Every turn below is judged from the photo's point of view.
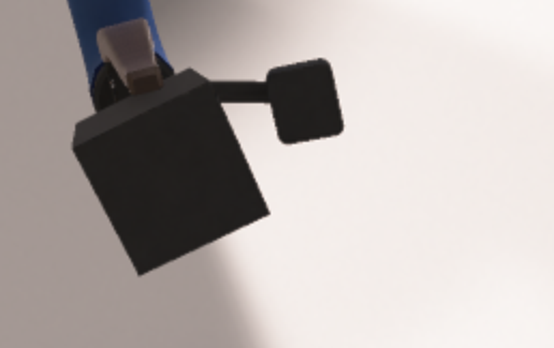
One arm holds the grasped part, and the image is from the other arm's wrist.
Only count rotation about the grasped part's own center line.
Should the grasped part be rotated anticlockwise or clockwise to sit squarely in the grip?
clockwise
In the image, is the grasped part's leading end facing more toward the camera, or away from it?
toward
